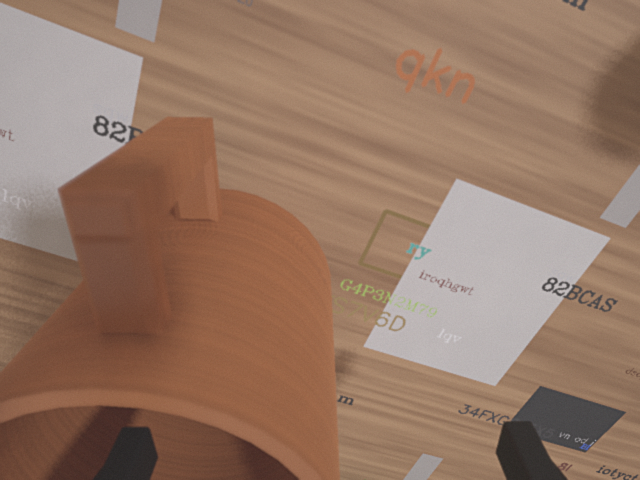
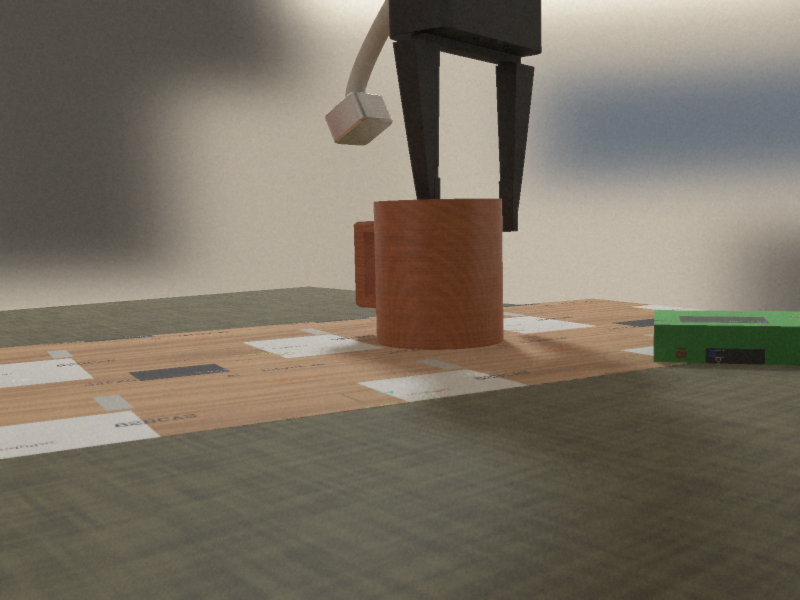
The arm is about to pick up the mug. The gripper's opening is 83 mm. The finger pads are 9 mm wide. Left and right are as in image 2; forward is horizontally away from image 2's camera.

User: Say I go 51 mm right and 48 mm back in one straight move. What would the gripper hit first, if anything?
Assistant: The mug
